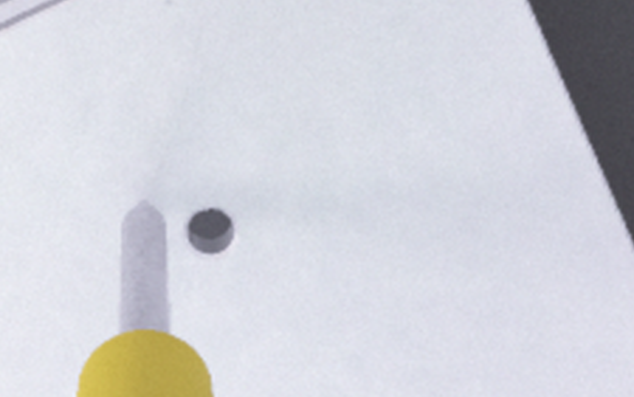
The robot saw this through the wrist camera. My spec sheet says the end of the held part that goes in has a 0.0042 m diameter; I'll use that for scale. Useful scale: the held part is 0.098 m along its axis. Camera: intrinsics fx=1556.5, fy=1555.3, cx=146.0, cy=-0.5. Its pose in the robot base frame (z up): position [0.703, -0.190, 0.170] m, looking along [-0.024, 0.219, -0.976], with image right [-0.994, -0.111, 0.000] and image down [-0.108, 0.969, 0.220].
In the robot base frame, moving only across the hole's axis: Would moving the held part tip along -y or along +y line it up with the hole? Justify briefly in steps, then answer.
Move right ≈ 6.4 mm, along [-0.99, -0.17, 0.00]
Move to the far side ≈ 3.6 mm, along [-0.17, 0.99, 0.00]
y: 6.4 × -0.17 + 3.6 × 0.99 = 2.5 mm
Answer: +y
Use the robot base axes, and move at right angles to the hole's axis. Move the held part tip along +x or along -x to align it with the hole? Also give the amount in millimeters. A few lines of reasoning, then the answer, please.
Move right ≈ 6.4 mm, along [-0.99, -0.17, 0.00]
Move to the far side ≈ 3.6 mm, along [-0.17, 0.99, 0.00]
x: 6.4 × -0.99 + 3.6 × -0.17 = -6.9 mm
Answer: -x, 6.9 mm
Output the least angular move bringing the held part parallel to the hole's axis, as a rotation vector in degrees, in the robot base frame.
[1, 0, 0]
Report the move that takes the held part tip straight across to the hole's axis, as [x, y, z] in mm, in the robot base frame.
[-6.9, 2.5, 0.0]
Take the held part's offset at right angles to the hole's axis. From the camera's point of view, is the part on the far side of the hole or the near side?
The near side
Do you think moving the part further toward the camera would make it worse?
Yes
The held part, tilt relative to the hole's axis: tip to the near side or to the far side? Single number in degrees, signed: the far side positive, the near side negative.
-1
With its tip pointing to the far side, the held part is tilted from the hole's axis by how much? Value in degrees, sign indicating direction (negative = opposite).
-1
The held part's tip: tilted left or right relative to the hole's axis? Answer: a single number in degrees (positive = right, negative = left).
0
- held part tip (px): (143, 202)
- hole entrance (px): (210, 233)
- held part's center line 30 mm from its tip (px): (144, 339)
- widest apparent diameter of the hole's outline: 48 px
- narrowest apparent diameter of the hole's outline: 45 px
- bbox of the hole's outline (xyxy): [186, 210, 235, 256]
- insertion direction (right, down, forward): [0.00, -0.22, 0.98]
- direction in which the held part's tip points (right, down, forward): [0.00, -0.23, 0.97]
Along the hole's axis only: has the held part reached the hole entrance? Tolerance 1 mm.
yes
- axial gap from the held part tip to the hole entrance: 0.2 mm
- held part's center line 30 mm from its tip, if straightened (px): (143, 334)
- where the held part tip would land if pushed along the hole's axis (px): (143, 202)
